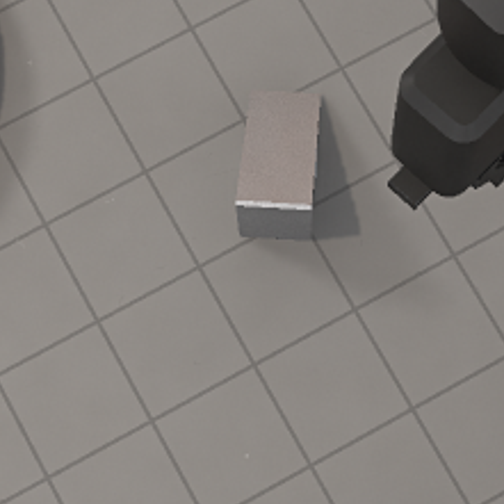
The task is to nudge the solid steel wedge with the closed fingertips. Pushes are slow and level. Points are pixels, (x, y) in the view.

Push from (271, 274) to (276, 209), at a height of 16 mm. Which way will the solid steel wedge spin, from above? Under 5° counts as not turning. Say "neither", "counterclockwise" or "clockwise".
neither
